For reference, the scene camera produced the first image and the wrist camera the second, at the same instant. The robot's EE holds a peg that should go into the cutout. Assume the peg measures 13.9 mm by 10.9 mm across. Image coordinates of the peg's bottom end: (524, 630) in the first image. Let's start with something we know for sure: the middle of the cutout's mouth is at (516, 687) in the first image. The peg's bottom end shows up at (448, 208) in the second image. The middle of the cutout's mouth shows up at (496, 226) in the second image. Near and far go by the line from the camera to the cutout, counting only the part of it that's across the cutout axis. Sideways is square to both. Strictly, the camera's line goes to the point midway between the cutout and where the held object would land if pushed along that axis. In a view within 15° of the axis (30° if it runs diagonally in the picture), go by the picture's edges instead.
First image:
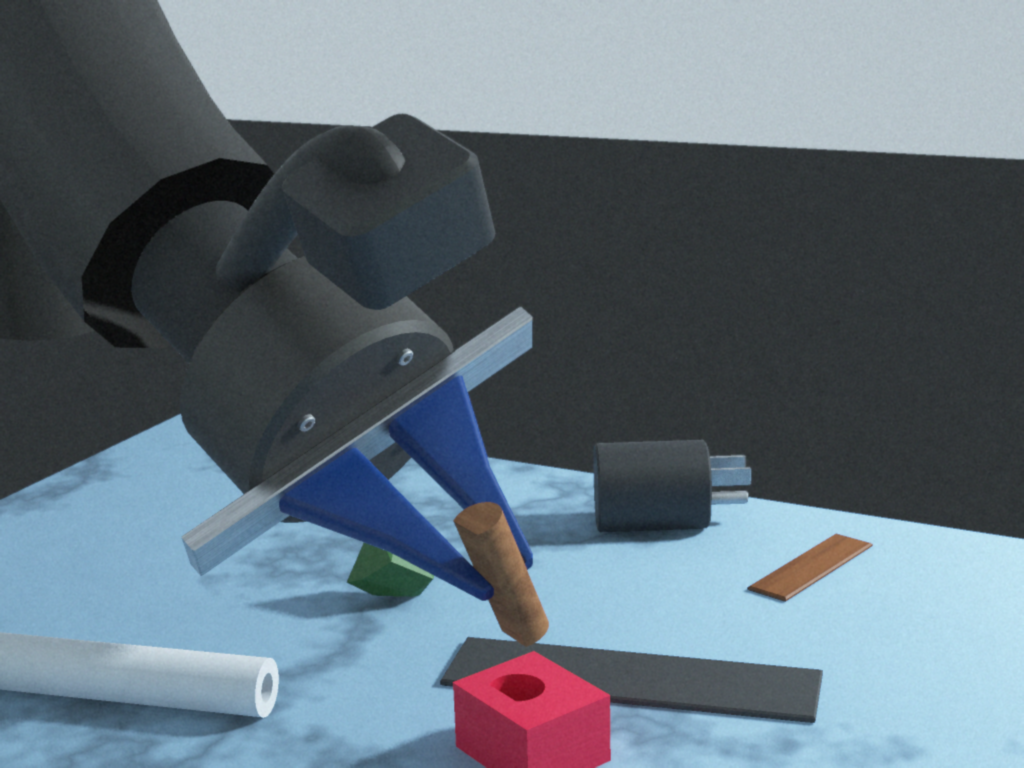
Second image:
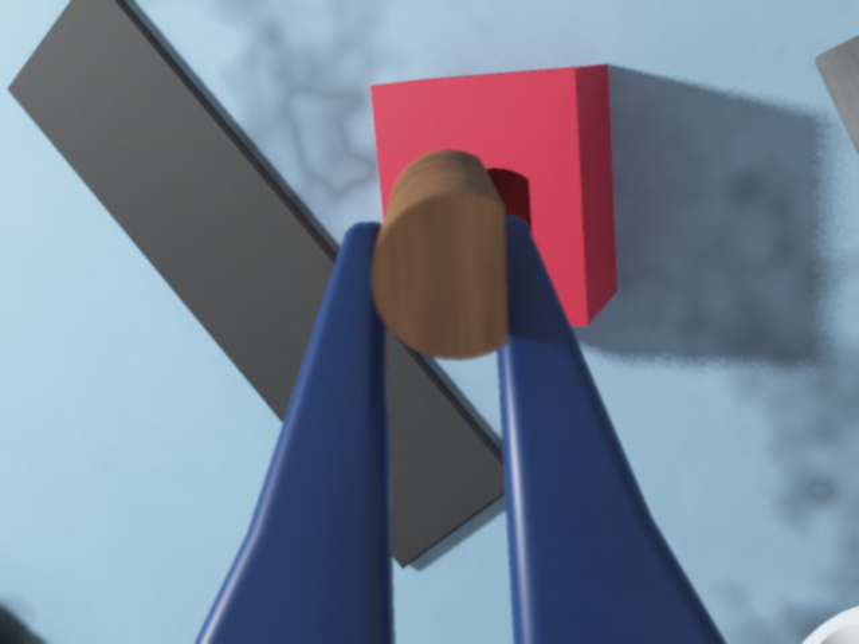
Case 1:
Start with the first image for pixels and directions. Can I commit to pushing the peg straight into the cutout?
No. Tilt the peg's tail end 17 deg to the right and 13 deg further from the camera, pivoting on its tip. Twist it 2 deg anticlockwise, as seen from its tail end. Move the peg 0.0027 m to the left and 0.0049 m further from the camera. Then slide it straight in.
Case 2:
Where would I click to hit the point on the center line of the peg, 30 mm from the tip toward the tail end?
(488, 545)
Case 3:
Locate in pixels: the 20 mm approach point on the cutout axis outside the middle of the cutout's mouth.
(514, 622)
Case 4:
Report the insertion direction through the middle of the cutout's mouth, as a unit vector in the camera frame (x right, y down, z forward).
[0.03, 0.95, 0.31]
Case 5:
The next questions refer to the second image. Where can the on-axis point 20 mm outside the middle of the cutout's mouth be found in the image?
(445, 254)
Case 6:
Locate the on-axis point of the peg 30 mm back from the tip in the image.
(454, 256)
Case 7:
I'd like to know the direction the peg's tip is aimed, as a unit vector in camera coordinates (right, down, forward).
[0.00, -0.25, 0.97]
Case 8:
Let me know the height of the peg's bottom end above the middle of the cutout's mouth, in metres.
0.0199 m
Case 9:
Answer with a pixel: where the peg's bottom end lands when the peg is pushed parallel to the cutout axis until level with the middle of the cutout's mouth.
(499, 185)
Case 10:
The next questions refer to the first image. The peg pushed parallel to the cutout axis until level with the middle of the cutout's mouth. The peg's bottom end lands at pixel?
(526, 695)
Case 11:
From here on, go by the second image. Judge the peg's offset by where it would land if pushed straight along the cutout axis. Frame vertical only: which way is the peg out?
Toward the top
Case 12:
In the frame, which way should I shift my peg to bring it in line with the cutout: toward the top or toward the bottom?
bottom
